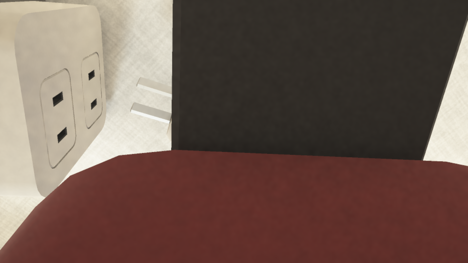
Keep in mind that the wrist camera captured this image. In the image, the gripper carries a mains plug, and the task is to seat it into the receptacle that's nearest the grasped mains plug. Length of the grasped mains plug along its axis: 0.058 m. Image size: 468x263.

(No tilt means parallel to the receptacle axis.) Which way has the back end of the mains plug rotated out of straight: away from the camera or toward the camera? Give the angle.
Away from the camera, 6°

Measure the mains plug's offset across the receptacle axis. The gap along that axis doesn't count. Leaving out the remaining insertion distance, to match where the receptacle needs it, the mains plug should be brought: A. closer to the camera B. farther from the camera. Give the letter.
B

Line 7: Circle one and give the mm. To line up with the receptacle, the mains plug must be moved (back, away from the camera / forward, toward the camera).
Back, away from the camera, 5 mm

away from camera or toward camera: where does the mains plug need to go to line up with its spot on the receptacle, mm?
away from camera, 5 mm

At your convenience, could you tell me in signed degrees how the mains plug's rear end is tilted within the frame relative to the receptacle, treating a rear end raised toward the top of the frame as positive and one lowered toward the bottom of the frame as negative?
-14°

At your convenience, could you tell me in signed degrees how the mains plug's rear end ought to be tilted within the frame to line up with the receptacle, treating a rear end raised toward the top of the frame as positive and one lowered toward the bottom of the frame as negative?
+14°

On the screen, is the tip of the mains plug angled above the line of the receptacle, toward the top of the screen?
Yes

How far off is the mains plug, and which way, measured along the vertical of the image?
1 mm toward the bottom

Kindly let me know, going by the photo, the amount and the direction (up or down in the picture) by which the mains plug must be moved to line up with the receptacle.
Up, 1 mm
